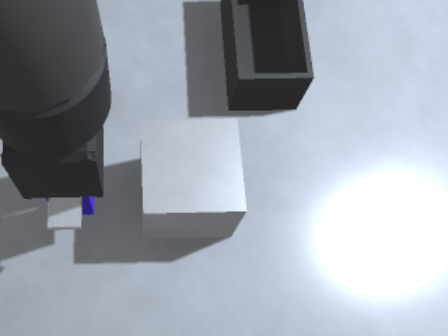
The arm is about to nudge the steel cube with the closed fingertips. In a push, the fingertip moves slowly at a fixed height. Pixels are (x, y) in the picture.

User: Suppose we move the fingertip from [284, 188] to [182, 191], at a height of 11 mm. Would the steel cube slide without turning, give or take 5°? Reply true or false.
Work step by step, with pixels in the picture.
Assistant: In the picture, it goes mostly left.
The center of mass is at [187, 181]. Projected to the push's height, it's at [185, 191].
The push's line passes through the center of mass.
Pushing left, through the center of mass, slides it with almost no turn.
Answer: true
